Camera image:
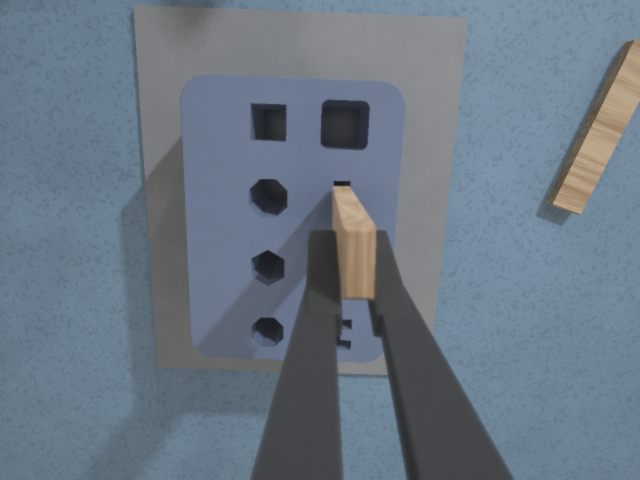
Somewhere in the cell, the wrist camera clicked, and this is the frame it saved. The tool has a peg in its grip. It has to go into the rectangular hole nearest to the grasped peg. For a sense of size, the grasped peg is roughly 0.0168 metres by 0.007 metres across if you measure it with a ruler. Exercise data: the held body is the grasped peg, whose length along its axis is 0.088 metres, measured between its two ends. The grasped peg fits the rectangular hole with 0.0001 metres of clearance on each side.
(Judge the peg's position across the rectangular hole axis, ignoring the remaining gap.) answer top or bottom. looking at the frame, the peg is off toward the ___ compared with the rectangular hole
bottom
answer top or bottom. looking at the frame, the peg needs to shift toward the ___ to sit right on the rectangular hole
top
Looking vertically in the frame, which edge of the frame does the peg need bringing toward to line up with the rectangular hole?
The top edge
